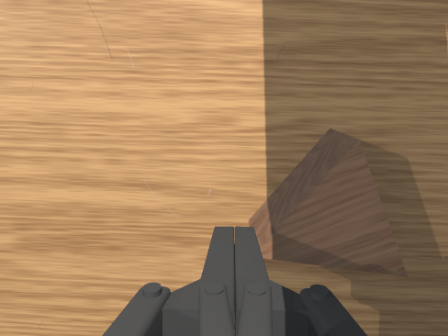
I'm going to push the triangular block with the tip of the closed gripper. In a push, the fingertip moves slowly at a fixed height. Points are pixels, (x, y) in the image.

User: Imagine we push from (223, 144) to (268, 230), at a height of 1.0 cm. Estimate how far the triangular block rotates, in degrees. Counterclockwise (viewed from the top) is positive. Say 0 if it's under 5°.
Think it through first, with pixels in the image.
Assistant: In the image, it goes mostly down.
The center of mass is at (326, 208). Projected to the push's height, it's at (320, 201).
The push's line passes left of the center of mass.
Pushing down, left of the center of mass, turns it counterclockwise.
Answer: 34
